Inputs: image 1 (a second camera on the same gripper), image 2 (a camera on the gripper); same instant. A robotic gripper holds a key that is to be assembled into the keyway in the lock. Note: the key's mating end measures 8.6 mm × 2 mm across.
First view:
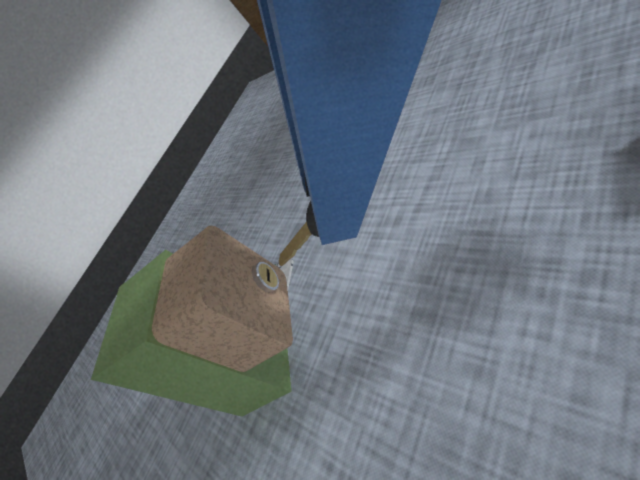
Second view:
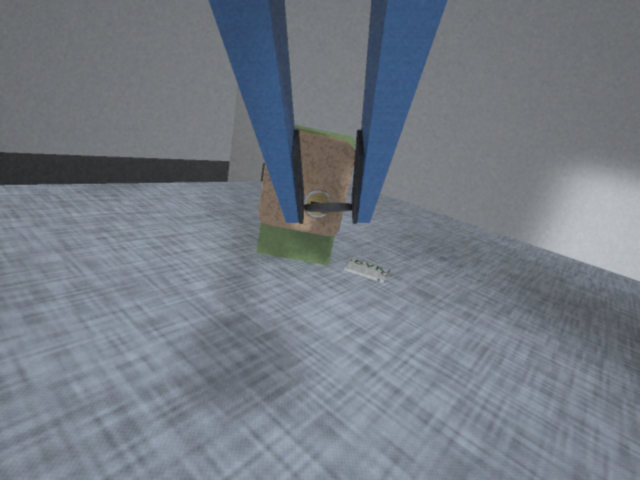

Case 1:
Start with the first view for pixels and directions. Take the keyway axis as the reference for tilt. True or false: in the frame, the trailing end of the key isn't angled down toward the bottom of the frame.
True

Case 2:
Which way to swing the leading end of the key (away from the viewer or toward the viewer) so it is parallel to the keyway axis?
toward

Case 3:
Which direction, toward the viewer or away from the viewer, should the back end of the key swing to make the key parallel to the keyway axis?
away

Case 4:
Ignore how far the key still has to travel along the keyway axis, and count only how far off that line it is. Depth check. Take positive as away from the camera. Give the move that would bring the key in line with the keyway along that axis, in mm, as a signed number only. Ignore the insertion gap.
-4.9

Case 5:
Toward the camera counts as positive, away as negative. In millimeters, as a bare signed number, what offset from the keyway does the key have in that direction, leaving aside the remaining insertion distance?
-4.9

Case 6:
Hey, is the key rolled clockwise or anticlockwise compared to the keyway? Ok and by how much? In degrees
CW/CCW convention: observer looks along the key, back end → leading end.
anticlockwise, 12°

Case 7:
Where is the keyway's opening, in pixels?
x=268, y=275

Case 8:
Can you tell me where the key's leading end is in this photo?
x=280, y=263

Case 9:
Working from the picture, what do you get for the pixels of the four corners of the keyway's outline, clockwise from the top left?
x=266, y=267, x=269, y=269, x=270, y=282, x=266, y=280

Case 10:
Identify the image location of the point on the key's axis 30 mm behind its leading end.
x=310, y=228

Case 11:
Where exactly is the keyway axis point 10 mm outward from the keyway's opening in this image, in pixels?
x=282, y=266

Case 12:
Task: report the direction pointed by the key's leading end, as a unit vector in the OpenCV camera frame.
[-0.57, 0.62, 0.54]

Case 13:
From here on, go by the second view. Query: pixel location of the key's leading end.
x=324, y=212

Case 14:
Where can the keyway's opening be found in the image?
x=317, y=204

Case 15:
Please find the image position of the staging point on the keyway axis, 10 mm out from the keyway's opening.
x=317, y=208

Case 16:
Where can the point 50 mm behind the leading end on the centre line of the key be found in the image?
x=328, y=206

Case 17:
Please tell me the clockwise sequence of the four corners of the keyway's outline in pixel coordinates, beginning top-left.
x=310, y=200, x=325, y=203, x=324, y=207, x=310, y=204

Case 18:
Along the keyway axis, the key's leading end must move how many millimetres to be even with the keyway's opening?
7.4 mm

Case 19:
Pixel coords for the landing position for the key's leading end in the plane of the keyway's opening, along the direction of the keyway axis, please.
x=324, y=209

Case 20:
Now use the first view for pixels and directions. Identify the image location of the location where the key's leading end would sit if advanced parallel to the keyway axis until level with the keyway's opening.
x=270, y=270
